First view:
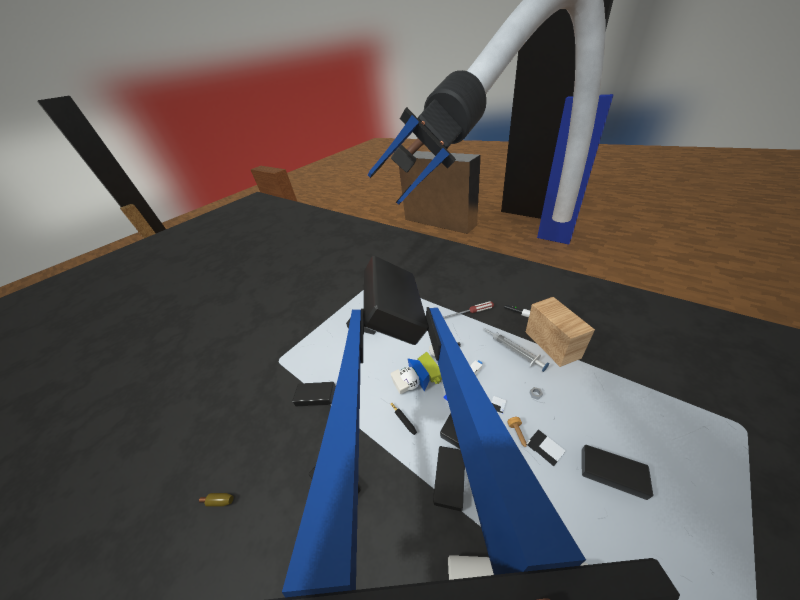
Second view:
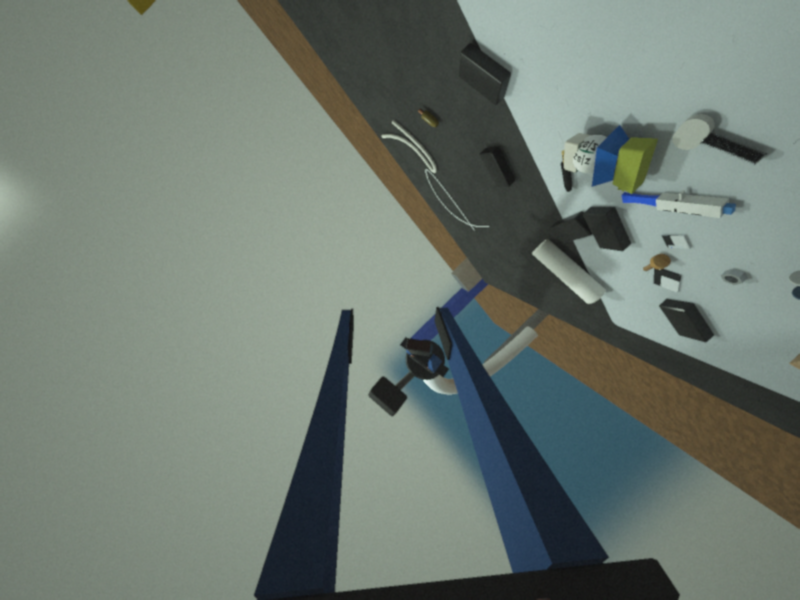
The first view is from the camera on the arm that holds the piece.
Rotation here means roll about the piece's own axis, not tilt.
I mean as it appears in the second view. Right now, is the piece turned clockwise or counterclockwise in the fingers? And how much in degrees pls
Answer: counterclockwise, 28°
